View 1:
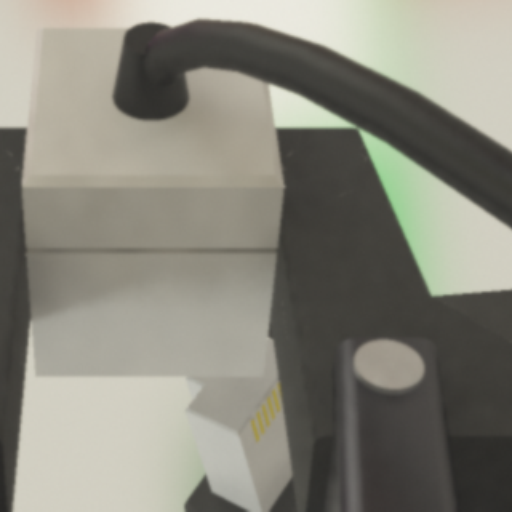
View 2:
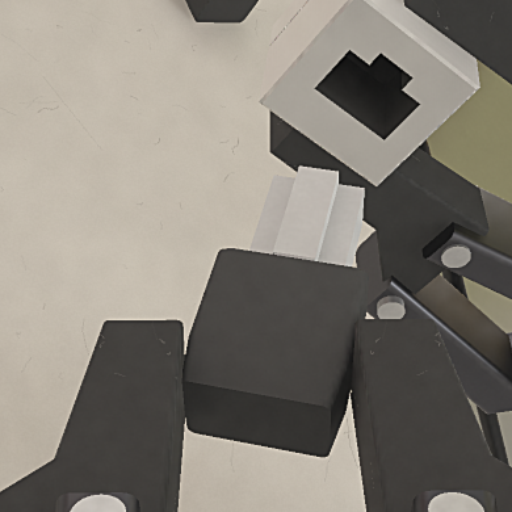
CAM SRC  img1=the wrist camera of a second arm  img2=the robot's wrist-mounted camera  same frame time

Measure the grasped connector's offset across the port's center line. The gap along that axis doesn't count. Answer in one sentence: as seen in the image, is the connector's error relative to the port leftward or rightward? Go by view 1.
Its error is rightward.

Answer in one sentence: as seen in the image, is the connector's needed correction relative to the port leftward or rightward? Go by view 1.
Its needed correction is leftward.

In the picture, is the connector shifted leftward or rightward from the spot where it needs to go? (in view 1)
It's shifted rightward.

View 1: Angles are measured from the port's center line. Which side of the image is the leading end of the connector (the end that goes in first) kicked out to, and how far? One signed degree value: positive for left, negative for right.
14°
